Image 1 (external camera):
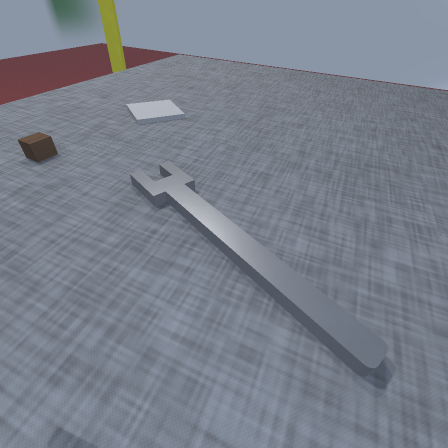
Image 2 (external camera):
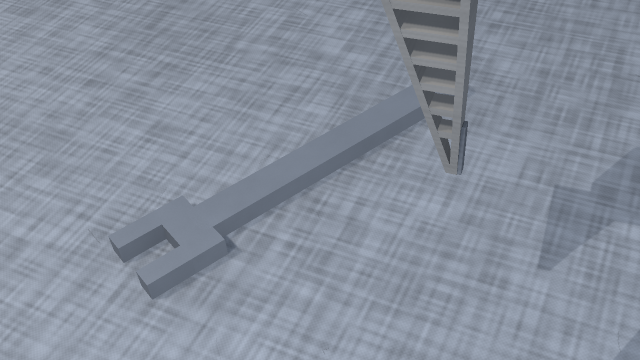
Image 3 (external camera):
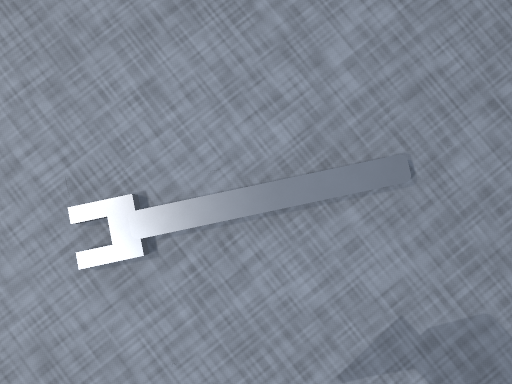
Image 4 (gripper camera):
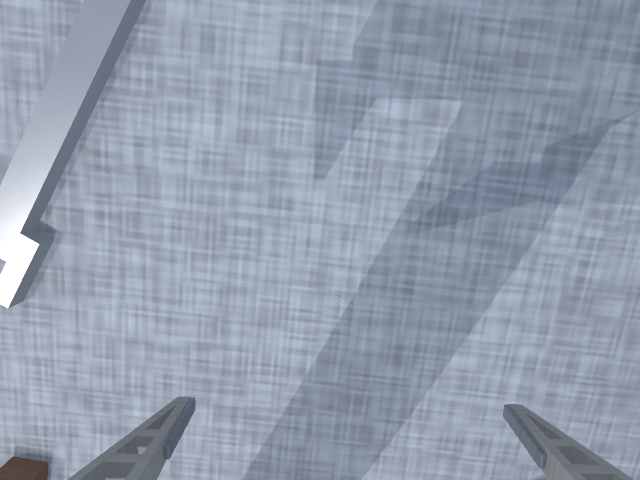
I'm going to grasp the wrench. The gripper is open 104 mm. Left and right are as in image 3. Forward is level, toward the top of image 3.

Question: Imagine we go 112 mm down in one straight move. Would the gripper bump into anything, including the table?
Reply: No
